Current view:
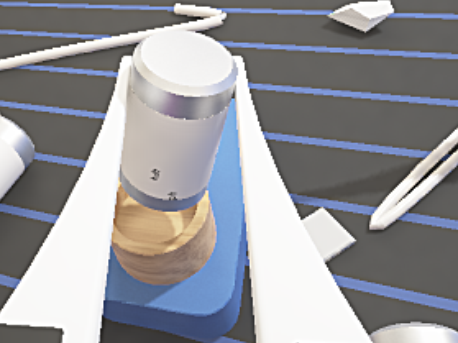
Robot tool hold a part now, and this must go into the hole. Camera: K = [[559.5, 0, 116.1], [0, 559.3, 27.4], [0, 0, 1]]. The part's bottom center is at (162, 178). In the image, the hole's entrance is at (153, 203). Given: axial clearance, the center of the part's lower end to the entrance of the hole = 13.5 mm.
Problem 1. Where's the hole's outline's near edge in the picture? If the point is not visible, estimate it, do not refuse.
(165, 241)
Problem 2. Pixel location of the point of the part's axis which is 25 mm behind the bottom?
(172, 125)
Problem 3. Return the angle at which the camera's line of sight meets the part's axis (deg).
42 degrees
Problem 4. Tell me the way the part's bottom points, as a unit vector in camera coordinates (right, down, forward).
[-0.09, 0.83, 0.56]
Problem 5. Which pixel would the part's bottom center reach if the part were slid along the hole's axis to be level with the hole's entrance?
(169, 201)
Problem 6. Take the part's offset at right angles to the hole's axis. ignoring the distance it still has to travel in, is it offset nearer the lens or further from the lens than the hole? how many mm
nearer the lens, 1 mm
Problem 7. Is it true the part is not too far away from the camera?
Yes
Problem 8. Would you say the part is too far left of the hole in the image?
No
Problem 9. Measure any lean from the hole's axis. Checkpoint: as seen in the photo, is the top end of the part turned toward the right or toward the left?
right
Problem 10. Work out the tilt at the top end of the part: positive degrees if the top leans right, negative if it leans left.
+19°
